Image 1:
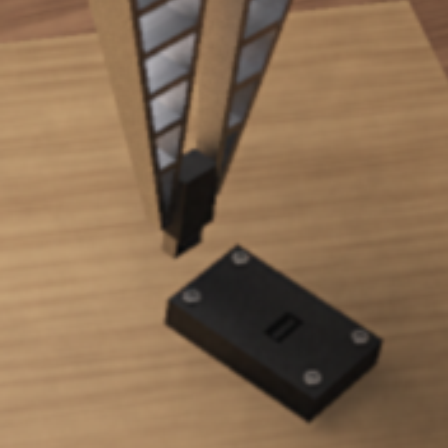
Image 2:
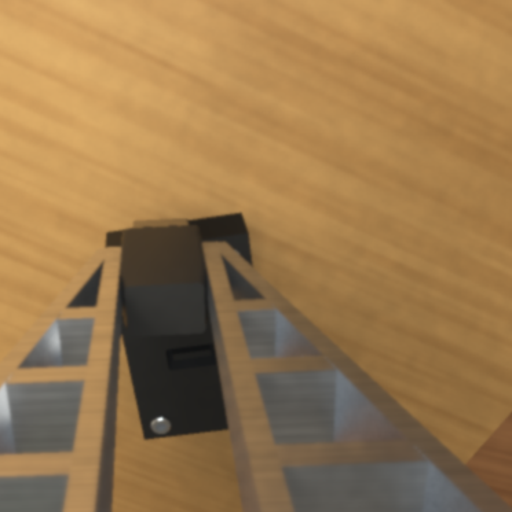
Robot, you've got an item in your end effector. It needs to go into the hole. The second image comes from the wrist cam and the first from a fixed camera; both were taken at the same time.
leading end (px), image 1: (181, 246)
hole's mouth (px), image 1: (283, 327)
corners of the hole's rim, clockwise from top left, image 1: (262, 332), (288, 310), (305, 322), (279, 343)
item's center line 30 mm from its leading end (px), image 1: (189, 172)
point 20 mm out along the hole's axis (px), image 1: (293, 281)
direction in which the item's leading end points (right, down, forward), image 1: [0.00, 0.61, 0.80]
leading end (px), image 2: (160, 231)
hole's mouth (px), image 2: (192, 357)
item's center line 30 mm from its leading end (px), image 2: (164, 301)
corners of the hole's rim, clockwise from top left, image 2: (165, 349), (215, 343), (218, 364), (169, 370)
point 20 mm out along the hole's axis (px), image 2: (198, 414)
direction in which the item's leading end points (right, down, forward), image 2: [0.02, -0.31, 0.95]
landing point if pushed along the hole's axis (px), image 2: (159, 217)
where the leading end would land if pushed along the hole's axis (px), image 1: (179, 263)
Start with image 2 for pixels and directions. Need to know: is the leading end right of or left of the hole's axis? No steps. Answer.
left
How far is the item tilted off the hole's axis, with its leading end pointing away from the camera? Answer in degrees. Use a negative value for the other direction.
3
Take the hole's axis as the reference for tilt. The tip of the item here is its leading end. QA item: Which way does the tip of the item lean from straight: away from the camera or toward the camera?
The tip leans 3° away from the camera.
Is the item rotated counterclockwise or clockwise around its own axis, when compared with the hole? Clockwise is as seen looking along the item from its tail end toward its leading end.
clockwise
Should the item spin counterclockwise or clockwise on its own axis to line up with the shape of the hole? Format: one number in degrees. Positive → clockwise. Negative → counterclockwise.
-6
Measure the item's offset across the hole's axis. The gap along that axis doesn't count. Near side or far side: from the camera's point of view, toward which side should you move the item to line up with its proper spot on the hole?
Far side
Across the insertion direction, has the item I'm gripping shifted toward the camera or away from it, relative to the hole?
It has shifted toward the camera.
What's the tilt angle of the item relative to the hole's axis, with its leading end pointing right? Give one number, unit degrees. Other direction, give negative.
0
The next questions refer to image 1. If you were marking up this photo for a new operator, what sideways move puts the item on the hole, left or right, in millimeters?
Right, 36.5 mm
